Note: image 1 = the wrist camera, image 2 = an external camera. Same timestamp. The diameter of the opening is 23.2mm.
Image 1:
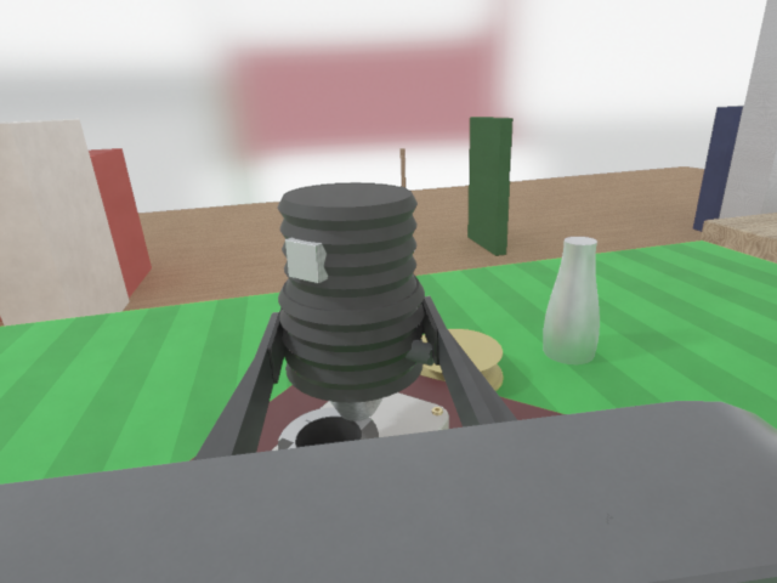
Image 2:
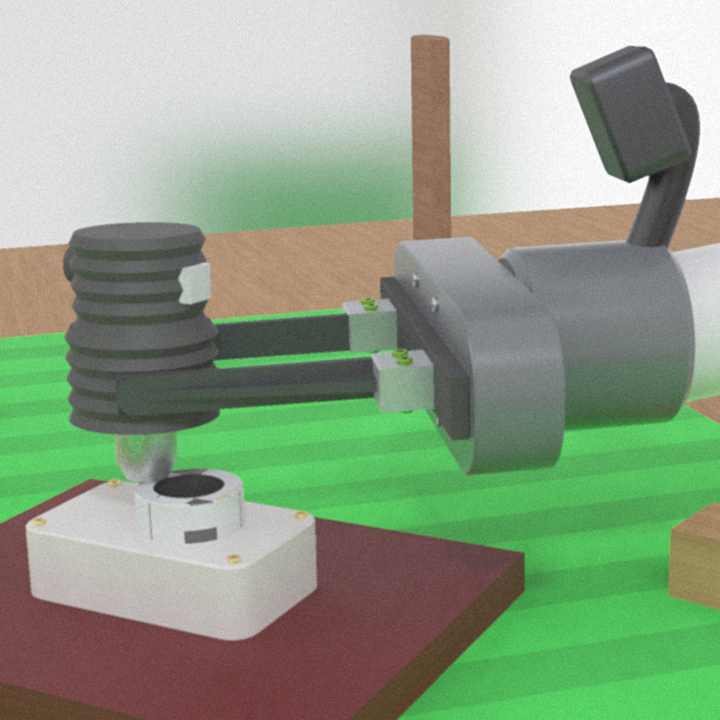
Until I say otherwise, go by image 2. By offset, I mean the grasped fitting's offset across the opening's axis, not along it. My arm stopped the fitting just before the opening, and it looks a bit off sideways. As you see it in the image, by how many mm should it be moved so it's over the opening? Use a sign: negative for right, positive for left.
-13 mm
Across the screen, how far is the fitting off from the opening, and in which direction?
13 mm to the left
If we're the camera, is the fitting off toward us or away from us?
away from us
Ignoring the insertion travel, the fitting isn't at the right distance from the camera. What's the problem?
It's too far from the camera.
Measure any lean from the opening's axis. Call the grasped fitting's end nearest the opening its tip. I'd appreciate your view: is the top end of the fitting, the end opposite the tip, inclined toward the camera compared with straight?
No
